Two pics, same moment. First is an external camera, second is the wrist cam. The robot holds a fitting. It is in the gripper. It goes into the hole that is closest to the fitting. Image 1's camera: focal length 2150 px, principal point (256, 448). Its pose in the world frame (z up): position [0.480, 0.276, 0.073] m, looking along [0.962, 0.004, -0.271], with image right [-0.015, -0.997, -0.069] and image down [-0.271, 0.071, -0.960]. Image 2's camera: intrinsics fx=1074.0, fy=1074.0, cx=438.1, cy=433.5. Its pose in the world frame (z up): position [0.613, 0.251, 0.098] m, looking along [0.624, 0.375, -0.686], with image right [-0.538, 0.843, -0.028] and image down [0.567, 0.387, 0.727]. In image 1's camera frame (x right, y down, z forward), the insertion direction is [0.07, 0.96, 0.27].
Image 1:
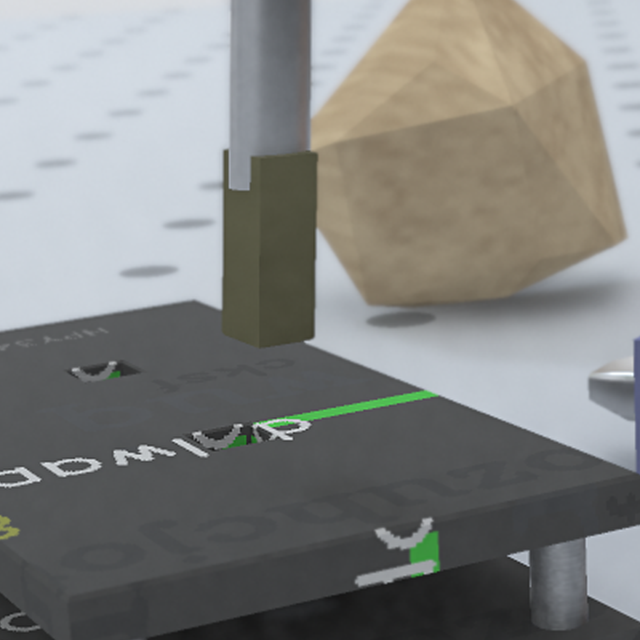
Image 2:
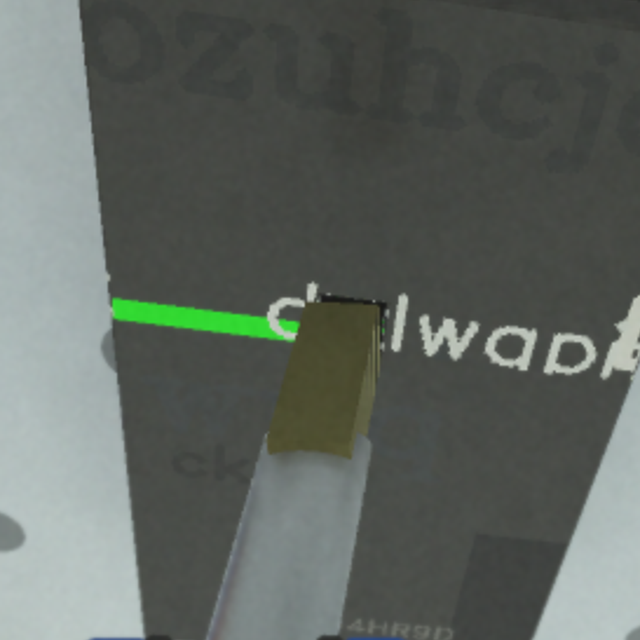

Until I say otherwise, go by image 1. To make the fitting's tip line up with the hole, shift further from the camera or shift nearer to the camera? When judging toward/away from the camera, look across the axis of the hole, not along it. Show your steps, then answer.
Image 1: leading end at (268, 337), hole at (231, 436)
Image 2: leading end at (344, 330), hole at (349, 325)
Let g be the gap along the axis, d the offset away from image 1's camera, and s the offset to the right in image 1
s ≈ 4.0 mm
In image 1 it looks 8.6 mm out along the axis: 0.96 g + 0.27 d = 8.6
In image 2 it looks 0.5 mm out along the axis: 0.66 g + 0.69 d - 0.3 s = 0.5
Solving: g = 11.3 mm, d = -8.4 mm
Final answer: Further
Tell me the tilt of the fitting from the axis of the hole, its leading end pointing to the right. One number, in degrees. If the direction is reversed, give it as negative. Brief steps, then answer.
Leading end at (268, 337)
20 mm back along its center line: (270, 115)
If it were straight, that would be at (252, 115)
The difference has a component of 17.4 px to the right
At about 11.43 px/mm, that's 17.4 / 11.43 = 1.5 mm
Its rear end leans asin(1.5 / 20) = 4° that way, so its leading end points to the left
Final answer: -4
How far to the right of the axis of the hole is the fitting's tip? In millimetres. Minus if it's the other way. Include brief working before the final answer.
Leading end at (268, 337), hole at (231, 436)
Gap along the axis ≈ 11.3 mm
Pushed straight in, it lands at (276, 457)
Its miss has a component of 43.0 px to the right
Scale that way ≈ 10.7 px/mm
Offset = 43.0 / 10.7 = 4.0 mm
Final answer: 4.0
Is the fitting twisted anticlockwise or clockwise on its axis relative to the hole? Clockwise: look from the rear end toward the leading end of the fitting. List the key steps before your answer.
Across its leading end, its midline runs from (240, 341) to (295, 333)
Matched to the hole, that would run from (237, 340) to (298, 334)
So it's rolled about 8° anticlockwise
Final answer: Anticlockwise
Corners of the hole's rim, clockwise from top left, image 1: (185, 434), (248, 422), (278, 437), (214, 450)
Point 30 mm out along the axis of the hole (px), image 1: (208, 121)
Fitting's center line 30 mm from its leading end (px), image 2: (277, 615)
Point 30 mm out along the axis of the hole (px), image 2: (317, 575)
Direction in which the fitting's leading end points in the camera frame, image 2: [0.08, -0.68, 0.73]
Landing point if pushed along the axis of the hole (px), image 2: (355, 249)
